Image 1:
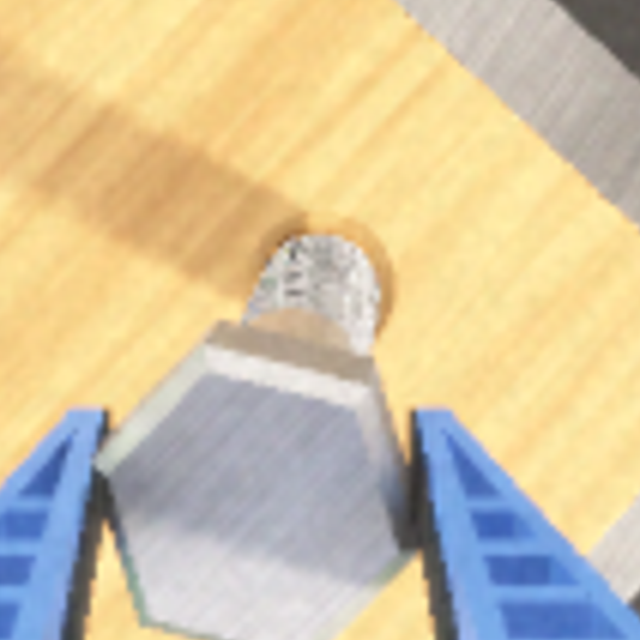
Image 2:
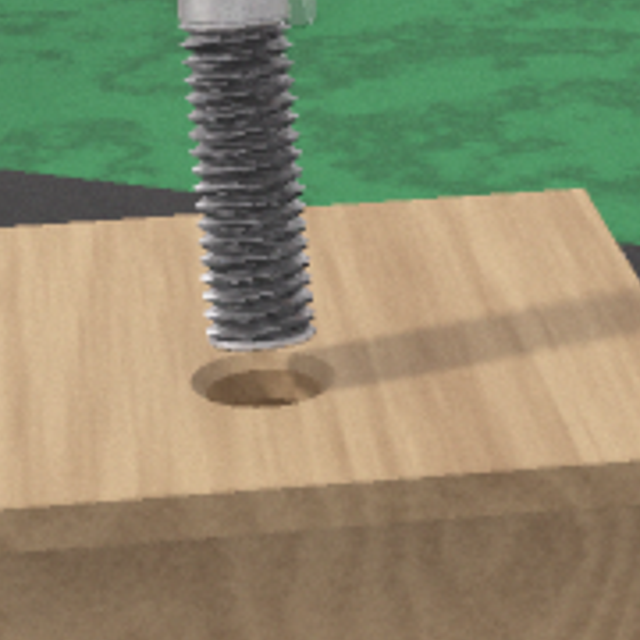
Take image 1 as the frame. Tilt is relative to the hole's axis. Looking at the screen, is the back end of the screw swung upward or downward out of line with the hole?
downward

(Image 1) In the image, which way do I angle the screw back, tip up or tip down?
Tip down

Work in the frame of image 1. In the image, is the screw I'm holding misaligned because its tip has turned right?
Yes

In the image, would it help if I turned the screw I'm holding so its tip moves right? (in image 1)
No

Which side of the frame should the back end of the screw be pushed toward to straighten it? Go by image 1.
Right
